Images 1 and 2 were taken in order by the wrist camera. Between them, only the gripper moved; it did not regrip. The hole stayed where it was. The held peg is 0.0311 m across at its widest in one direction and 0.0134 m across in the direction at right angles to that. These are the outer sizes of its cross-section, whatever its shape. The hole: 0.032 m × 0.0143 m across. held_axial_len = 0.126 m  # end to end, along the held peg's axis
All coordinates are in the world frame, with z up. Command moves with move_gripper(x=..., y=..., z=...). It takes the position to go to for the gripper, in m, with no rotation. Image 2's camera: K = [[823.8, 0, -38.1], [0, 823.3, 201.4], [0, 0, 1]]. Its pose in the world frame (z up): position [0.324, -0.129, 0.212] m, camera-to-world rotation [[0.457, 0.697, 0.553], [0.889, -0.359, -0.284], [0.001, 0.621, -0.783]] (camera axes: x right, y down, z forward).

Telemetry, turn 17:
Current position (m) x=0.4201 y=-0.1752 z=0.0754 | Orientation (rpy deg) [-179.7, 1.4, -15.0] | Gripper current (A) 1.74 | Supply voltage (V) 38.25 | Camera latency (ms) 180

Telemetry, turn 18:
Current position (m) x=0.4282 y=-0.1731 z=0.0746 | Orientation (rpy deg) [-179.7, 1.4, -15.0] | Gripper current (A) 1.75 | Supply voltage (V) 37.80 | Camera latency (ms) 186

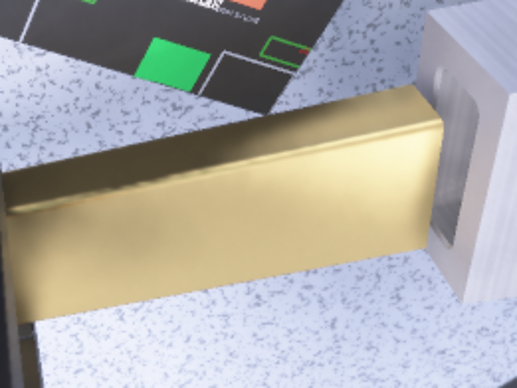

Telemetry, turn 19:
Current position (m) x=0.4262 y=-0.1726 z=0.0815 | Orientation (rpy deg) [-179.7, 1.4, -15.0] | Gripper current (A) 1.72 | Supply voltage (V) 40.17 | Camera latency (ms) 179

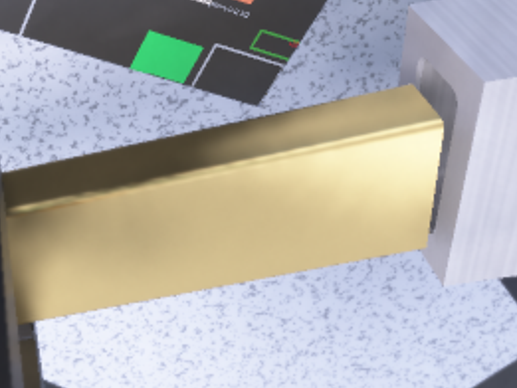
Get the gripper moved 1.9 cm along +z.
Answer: move_gripper(x=0.4262, y=-0.1726, z=0.1005)
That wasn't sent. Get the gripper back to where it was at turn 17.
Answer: move_gripper(x=0.4201, y=-0.1752, z=0.0754)
